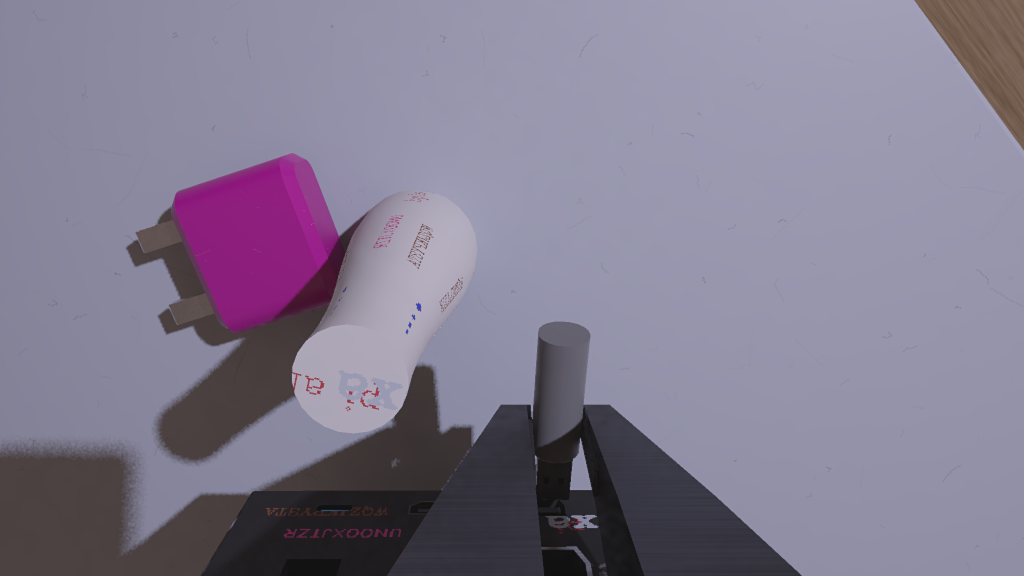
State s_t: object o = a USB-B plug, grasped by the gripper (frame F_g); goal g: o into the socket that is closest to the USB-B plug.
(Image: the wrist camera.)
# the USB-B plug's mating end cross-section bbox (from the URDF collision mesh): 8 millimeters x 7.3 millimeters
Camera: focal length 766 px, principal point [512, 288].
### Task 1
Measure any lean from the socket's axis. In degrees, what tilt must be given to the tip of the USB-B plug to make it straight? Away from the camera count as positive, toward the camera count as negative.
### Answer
-9.4°
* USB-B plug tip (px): [551, 490]
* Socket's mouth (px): [547, 507]
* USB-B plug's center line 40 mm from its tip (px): [563, 344]
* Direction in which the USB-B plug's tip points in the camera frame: [-0.05, 0.91, 0.41]
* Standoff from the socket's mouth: 4.7 mm
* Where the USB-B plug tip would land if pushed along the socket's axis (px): [550, 507]
